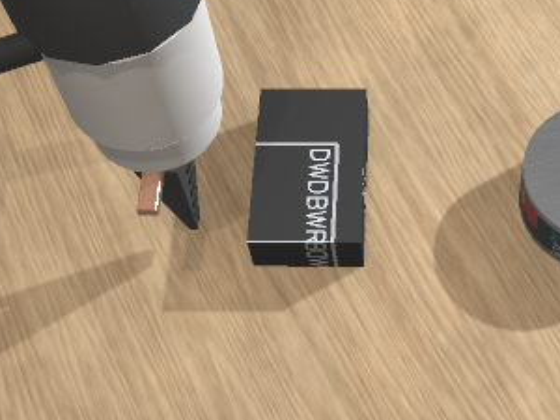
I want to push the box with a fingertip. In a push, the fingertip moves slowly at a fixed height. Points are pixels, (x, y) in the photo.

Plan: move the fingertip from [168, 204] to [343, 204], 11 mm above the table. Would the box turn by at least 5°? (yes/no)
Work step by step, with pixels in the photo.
In the photo, it goes mostly right.
The center of mass is at [311, 176].
The push's line passes below the center of mass.
Pushing right, below the center of mass, turns it counterclockwise.
Answer: yes
